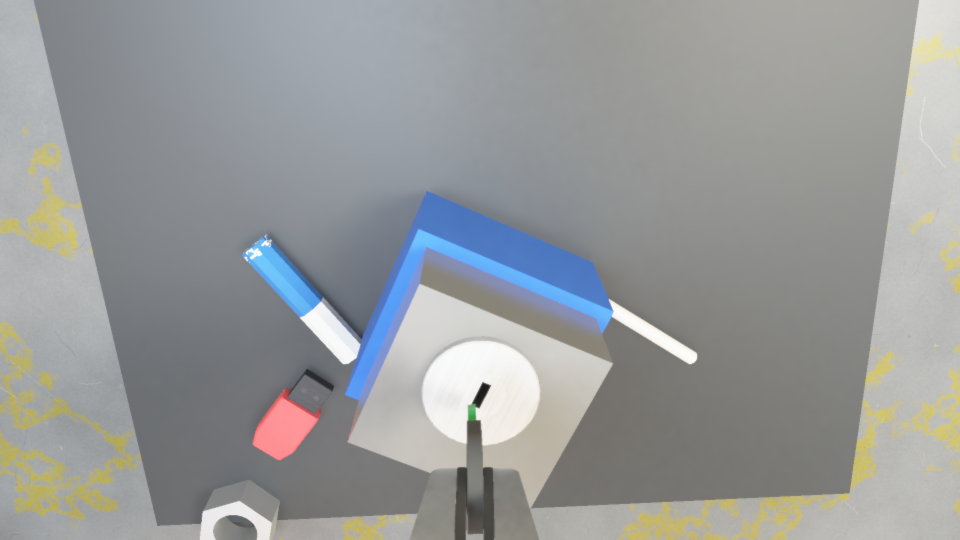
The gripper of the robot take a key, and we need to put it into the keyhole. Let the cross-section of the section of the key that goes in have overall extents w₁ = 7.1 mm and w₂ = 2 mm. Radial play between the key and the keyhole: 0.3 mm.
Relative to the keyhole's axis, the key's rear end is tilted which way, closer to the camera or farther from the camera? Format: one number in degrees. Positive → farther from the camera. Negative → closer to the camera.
-9

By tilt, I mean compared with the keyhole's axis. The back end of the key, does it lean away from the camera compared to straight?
No

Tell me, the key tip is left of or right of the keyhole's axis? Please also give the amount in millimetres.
left, 3 mm

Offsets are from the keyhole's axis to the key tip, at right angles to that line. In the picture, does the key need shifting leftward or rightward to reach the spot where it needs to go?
It needs shifting rightward.

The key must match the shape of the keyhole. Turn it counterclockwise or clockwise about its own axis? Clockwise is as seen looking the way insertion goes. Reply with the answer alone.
clockwise
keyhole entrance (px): (480, 395)
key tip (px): (471, 408)
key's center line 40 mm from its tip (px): (474, 481)
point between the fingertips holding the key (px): (475, 475)
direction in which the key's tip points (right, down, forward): [-0.03, -0.20, 0.98]
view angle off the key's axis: 22°
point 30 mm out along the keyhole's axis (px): (482, 461)
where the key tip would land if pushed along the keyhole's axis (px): (471, 395)
